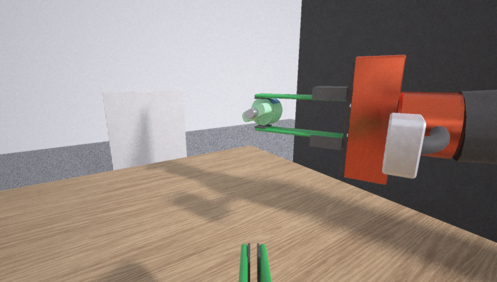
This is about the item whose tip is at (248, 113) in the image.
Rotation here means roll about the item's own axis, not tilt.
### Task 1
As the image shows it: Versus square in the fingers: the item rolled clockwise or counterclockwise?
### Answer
Counterclockwise
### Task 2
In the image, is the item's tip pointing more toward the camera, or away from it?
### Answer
Toward
